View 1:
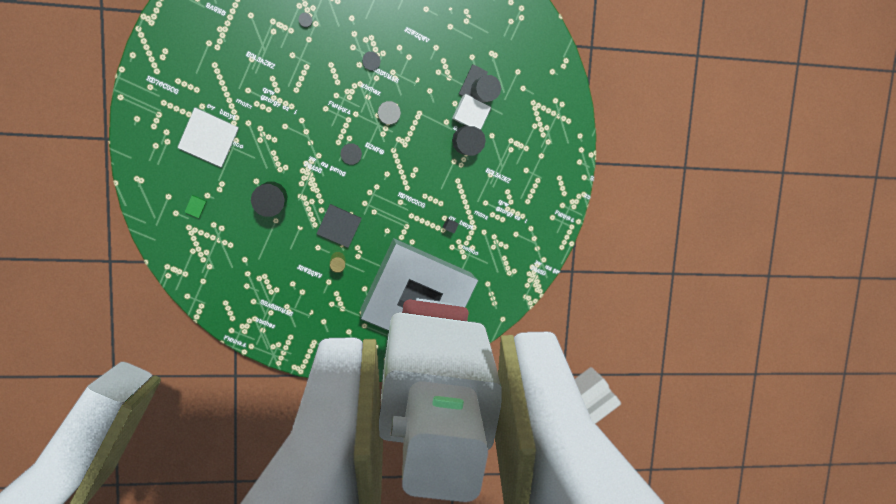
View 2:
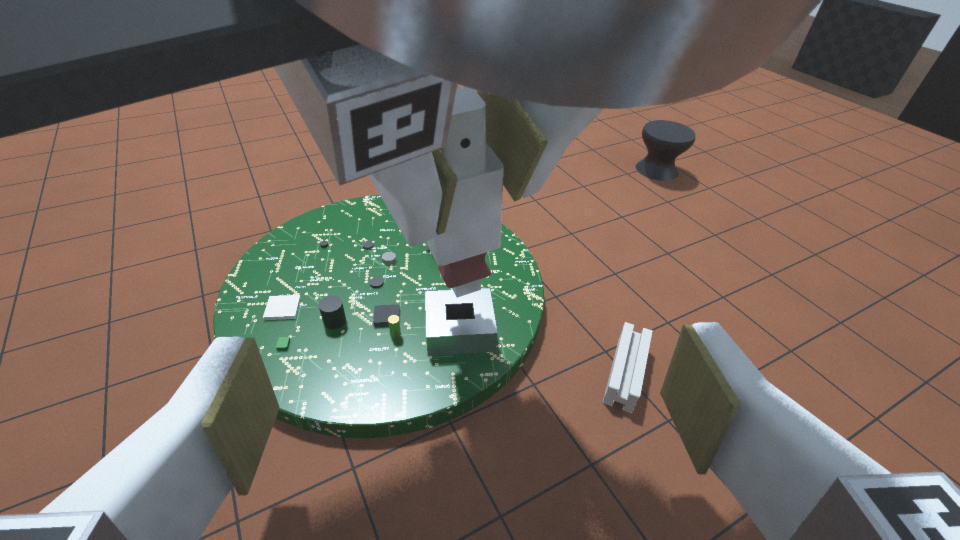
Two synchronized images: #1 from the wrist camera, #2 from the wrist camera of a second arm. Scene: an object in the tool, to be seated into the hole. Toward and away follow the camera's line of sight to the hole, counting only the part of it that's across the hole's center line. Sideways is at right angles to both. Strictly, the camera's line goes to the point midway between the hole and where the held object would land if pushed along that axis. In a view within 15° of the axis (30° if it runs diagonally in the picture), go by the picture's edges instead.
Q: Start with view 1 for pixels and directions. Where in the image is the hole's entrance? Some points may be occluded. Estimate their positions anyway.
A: (420, 299)
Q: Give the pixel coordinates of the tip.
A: (432, 312)
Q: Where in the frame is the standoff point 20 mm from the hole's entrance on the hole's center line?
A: (430, 321)
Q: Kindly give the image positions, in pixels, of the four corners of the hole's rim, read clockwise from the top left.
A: (409, 278), (443, 293), (431, 319), (396, 305)
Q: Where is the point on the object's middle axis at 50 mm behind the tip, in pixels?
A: (441, 421)
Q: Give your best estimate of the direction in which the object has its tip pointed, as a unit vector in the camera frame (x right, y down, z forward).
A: [-0.05, -0.25, 0.97]
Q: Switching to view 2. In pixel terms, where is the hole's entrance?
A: (459, 311)
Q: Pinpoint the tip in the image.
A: (465, 287)
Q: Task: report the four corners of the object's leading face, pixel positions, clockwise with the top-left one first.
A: (450, 284), (473, 277), (480, 290), (457, 297)
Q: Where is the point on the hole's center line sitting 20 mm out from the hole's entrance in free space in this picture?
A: (460, 265)
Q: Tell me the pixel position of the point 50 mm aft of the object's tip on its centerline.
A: (458, 151)
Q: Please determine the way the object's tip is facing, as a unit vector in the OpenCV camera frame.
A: [0.01, 0.66, 0.75]
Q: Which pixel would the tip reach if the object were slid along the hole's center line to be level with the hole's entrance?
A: (464, 310)
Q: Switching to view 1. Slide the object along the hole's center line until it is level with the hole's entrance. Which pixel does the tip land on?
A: (426, 301)
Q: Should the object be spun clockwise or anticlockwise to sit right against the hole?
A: clockwise
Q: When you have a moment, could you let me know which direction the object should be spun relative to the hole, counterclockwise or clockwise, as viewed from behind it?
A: Clockwise
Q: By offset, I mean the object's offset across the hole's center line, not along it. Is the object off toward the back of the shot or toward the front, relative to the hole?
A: Toward the back
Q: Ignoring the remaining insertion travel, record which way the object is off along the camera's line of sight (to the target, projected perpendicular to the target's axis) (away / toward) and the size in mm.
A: Away, 1.1 mm
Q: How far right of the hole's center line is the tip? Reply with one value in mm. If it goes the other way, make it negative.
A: 1.2
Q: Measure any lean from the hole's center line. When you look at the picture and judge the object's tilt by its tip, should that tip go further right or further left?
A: The tip should go further left.
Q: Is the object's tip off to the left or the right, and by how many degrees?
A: The right, 7°
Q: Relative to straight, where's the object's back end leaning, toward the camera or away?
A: It's leaning away from the camera.
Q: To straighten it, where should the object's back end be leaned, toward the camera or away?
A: It should be leaned toward the camera.
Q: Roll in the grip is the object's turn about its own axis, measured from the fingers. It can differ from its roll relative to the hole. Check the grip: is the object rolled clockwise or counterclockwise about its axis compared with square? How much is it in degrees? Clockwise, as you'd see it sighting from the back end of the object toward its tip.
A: clockwise, 10°
